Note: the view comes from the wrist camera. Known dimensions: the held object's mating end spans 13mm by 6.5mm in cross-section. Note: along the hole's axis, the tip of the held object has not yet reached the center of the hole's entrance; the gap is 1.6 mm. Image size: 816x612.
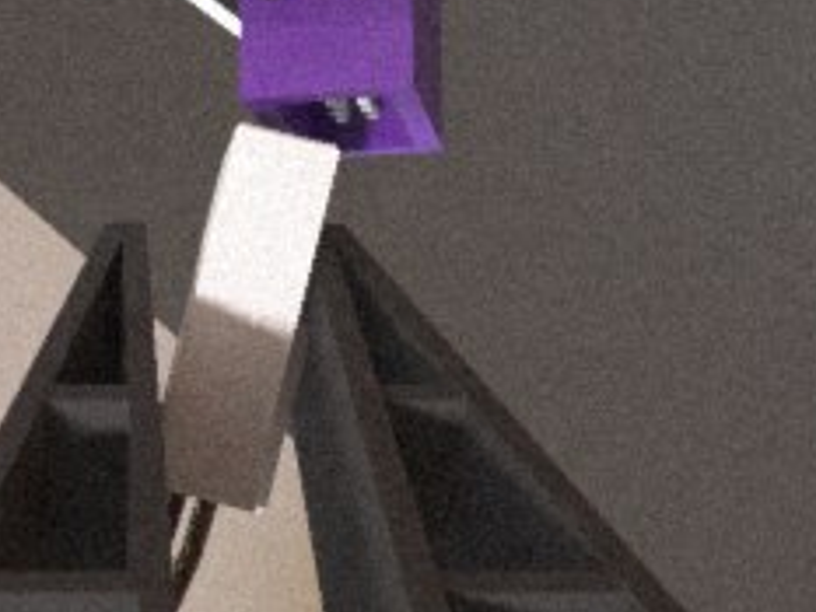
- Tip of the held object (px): (279, 151)
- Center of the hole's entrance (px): (347, 126)
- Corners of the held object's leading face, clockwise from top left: (239, 120), (340, 146), (315, 178), (224, 156)
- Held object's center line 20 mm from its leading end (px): (204, 446)
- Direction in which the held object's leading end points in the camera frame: [0.25, -0.97, 0.03]
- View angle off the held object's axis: 79 deg
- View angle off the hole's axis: 76 deg
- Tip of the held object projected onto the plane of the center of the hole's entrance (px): (278, 127)
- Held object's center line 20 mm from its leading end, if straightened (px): (282, 454)
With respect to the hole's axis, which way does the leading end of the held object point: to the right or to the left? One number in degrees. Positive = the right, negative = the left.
15
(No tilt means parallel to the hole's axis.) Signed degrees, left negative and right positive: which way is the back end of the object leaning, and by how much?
-15°
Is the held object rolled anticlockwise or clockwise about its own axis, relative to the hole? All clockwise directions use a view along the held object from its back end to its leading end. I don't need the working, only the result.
Clockwise
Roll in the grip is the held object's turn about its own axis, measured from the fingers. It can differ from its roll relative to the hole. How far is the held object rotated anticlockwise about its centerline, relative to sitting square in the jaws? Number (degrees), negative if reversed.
0
